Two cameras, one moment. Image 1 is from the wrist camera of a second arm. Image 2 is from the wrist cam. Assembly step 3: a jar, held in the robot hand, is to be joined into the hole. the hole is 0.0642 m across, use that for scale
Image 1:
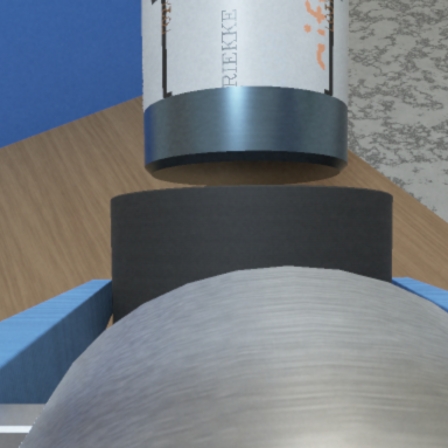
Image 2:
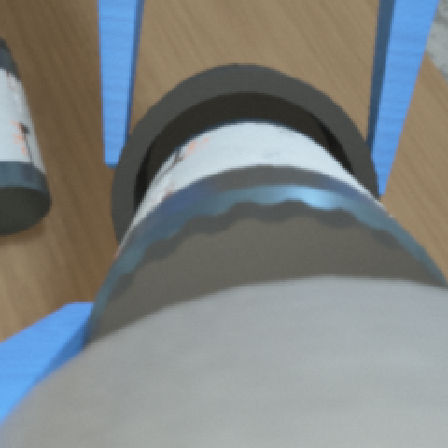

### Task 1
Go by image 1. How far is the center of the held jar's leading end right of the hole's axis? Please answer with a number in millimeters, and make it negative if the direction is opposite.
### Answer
-1
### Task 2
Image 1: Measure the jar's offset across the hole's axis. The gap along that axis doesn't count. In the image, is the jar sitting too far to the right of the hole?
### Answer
No
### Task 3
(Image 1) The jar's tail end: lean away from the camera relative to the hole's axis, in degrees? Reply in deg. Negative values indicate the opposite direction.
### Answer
0
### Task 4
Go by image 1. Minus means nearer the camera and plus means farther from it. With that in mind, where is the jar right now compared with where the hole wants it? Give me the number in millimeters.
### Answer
+3 mm
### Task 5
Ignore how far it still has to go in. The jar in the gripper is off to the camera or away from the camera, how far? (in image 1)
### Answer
Away from the camera, 3 mm.
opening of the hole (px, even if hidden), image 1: [248, 200]
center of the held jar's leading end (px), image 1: [244, 175]
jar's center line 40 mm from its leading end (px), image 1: [244, 32]
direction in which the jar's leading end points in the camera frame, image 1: [0.01, 1.00, 0.06]
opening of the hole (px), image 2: [245, 207]
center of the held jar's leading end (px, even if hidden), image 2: [248, 222]
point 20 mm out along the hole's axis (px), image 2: [247, 222]
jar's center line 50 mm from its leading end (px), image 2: [256, 271]
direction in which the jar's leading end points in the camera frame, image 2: [0.00, -0.29, 0.96]
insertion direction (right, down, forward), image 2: [0.00, -0.29, 0.96]
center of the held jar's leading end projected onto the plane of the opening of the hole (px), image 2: [247, 217]
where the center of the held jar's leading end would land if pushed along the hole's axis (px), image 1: [244, 201]
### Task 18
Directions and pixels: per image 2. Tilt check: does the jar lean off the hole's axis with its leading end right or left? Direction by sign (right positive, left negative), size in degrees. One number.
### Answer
0
